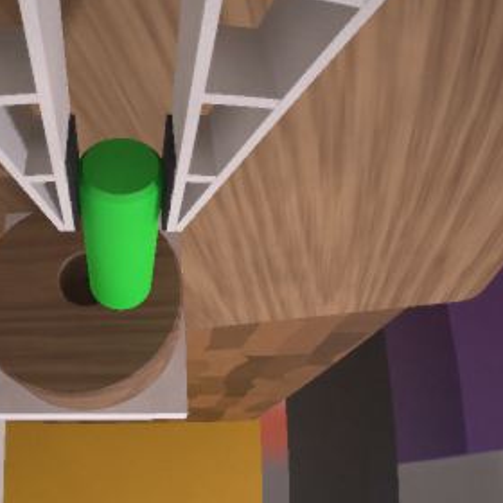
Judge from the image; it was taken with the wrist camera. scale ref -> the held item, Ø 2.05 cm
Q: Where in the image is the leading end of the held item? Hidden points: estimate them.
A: (120, 283)
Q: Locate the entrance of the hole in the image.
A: (87, 277)
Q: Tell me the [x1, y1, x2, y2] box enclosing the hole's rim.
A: [59, 251, 116, 304]
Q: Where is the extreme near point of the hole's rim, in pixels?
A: (94, 303)
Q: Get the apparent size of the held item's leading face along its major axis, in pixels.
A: 52 px
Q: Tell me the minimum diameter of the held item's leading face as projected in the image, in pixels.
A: 46 px
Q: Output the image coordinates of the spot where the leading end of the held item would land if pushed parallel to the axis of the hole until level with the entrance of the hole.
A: (122, 293)
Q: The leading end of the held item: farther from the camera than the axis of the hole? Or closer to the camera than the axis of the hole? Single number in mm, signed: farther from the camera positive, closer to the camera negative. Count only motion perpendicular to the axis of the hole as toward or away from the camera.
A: -10
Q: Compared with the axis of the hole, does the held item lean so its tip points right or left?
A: left
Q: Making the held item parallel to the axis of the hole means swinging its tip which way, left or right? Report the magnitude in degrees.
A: right, 5°
